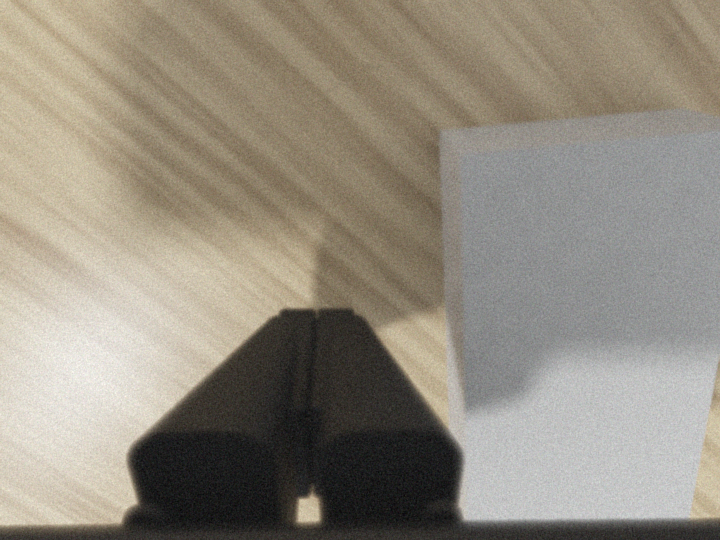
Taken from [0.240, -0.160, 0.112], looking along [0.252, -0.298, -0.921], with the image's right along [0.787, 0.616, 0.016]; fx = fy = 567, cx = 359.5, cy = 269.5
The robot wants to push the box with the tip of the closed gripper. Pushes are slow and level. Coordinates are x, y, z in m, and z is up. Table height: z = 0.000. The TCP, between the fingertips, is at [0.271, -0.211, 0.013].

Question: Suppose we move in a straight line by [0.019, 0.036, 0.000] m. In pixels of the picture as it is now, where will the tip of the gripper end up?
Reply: [511, 272]

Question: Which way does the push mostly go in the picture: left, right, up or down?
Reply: right

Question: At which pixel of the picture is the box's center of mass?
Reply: [569, 336]

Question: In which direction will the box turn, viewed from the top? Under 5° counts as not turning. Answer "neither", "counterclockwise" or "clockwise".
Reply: clockwise

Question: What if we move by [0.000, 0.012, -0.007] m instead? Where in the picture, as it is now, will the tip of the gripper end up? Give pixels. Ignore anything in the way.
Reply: [353, 294]
